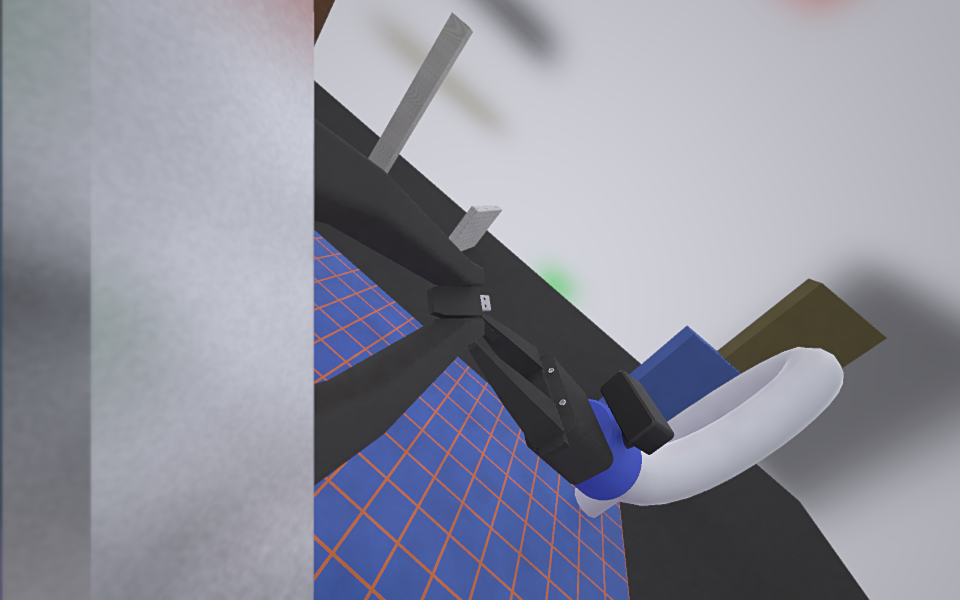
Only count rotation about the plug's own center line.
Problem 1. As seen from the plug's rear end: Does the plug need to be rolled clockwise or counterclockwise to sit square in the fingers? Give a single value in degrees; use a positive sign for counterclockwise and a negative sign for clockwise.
-17
